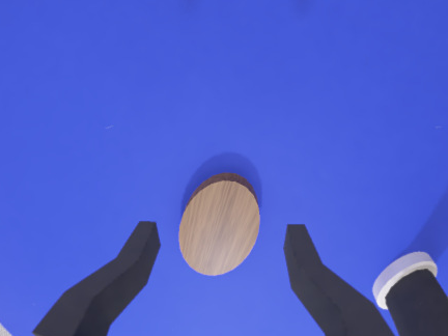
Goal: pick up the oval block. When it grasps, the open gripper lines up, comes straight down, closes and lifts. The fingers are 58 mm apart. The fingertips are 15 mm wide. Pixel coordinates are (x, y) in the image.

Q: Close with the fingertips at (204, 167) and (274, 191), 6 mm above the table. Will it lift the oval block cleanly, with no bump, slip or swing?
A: No.
